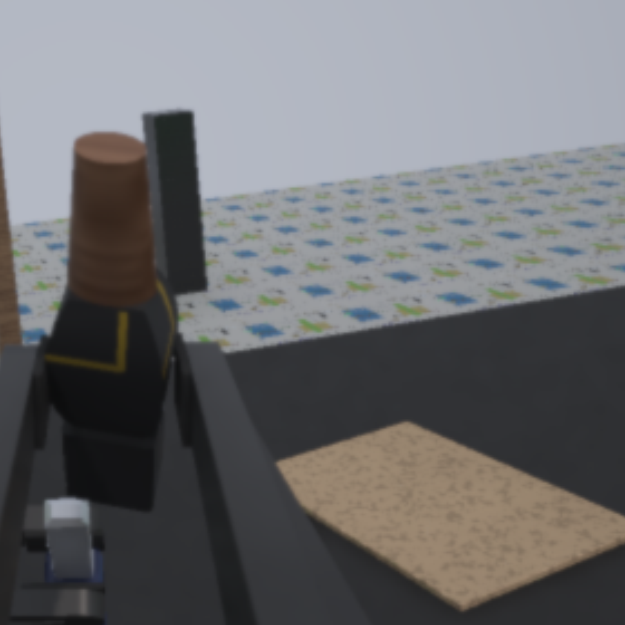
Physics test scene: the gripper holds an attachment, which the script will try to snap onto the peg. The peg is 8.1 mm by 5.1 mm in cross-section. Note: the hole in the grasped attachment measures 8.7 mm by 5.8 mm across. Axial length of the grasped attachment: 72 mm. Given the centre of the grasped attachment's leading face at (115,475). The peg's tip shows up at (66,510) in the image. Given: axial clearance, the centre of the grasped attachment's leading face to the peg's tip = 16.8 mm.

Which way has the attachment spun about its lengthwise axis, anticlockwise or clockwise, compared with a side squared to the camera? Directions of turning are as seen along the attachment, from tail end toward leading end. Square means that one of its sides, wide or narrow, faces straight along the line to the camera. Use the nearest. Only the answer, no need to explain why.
Clockwise

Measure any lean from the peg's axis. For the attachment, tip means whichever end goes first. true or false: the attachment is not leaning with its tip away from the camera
true

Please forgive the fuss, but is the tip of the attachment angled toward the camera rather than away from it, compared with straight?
Yes

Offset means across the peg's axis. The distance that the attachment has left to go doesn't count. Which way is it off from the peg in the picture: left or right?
Right

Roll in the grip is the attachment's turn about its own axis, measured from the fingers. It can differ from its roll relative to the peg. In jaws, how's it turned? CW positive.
+12.5°

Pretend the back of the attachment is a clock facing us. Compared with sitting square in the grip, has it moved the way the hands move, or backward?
It has moved the way the hands move, 12.5°.

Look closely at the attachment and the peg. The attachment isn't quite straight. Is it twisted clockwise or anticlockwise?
clockwise

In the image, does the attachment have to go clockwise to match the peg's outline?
No.

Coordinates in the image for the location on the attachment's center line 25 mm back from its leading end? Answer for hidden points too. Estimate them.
(113,384)

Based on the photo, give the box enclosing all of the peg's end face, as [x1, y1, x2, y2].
[48, 501, 83, 520]

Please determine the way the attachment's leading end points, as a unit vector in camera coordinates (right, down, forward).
[0.03, 0.76, 0.65]

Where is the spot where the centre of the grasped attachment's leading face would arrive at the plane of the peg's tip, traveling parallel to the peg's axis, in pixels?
(115,509)

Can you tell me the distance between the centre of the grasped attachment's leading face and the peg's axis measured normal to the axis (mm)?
9 mm

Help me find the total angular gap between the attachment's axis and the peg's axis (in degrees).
12.2°
